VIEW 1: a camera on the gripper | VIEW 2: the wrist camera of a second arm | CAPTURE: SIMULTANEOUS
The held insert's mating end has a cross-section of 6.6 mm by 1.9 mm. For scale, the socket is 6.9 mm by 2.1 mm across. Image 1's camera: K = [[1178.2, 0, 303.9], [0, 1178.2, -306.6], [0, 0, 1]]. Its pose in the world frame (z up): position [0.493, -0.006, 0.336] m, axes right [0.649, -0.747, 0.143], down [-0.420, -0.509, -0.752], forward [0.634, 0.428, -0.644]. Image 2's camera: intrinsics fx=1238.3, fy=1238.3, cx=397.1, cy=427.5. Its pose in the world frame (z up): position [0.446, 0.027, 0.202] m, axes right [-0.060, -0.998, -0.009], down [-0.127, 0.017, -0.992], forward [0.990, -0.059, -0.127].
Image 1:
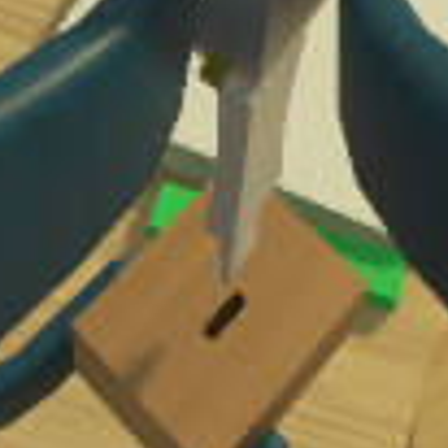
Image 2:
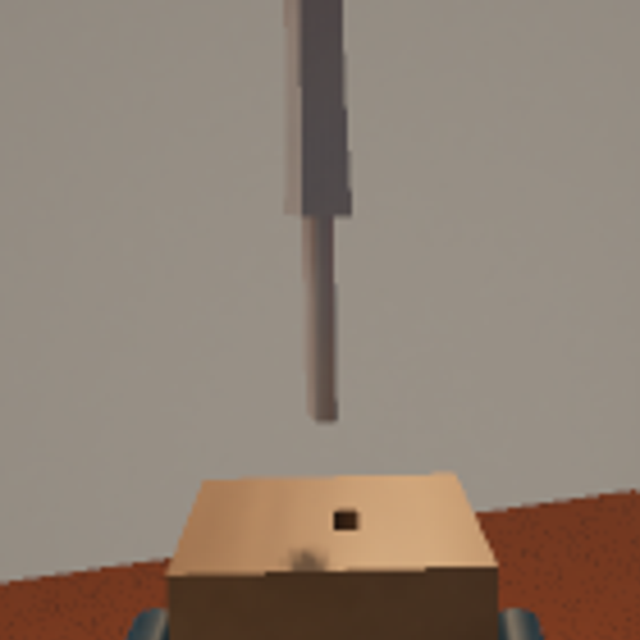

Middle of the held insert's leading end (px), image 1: (235, 260)
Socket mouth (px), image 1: (224, 315)
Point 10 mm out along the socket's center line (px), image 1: (228, 285)
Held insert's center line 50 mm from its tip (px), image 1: (264, 48)
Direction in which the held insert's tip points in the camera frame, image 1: [-0.10, 0.72, 0.68]
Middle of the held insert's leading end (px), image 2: (321, 416)
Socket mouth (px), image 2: (346, 519)
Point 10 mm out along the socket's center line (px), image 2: (343, 401)
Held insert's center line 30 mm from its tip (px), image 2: (313, 45)
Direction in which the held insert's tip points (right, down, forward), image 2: [0.01, 0.98, 0.19]
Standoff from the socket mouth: 8.1 mm
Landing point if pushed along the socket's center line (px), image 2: (323, 510)
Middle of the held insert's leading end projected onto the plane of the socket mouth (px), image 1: (231, 285)

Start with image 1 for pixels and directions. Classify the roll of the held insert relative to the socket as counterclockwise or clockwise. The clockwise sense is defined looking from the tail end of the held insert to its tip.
Counterclockwise

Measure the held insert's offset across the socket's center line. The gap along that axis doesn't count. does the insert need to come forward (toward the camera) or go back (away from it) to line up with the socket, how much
forward, 3.6 mm

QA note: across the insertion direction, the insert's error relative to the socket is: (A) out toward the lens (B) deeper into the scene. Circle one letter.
B
